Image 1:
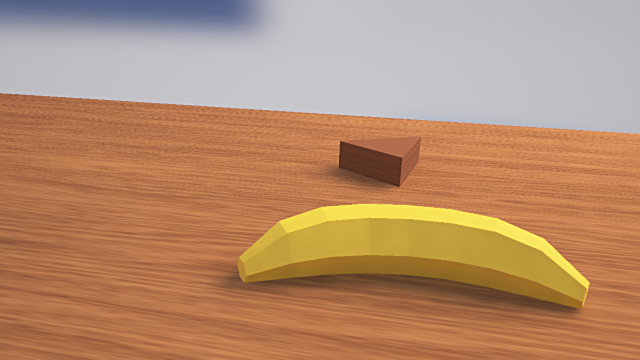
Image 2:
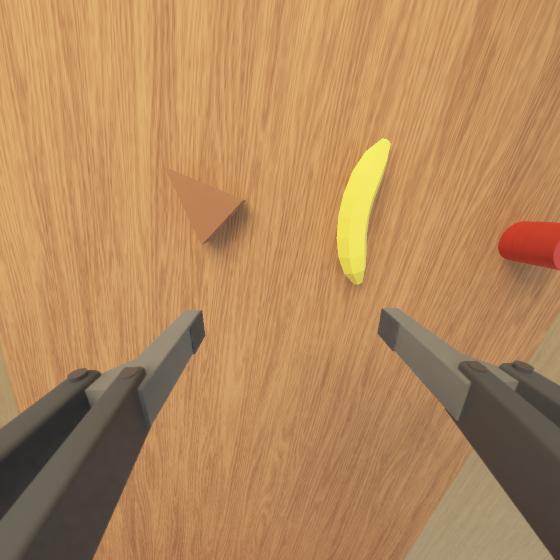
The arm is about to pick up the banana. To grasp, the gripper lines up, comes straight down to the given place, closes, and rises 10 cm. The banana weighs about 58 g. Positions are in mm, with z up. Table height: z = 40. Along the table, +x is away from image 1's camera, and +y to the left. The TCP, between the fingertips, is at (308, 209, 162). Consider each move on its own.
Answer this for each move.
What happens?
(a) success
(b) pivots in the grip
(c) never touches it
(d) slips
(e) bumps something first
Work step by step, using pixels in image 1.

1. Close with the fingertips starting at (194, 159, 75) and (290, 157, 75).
Open fingertips: (437, 242) and (393, 159)
Their height above the table: 35 mm
Way in: clear.
Between the pads: nothing. They close 9 mm short of it.
Answer: c

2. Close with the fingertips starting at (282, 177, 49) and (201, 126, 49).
Open fingertips: (354, 208) and (516, 301)
Their height above the table: 9 mm
Way in: clear.
The fingers overlap it by 17 mm from their tips.
Width at the pads: 48 mm
Once gripped, the pads press on it head-on.
Weight: about 58 g
Center of mass: (406, 246), 10 mm horizontally from the middle of where it's gripped
The pads can hold that.
Answer: a

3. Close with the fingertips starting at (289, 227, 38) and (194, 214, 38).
Open fingertips: (263, 219) and (264, 334)
Their height above the table: -2 mm
Way in: a finger hits the table at (287, 328).
Answer: e
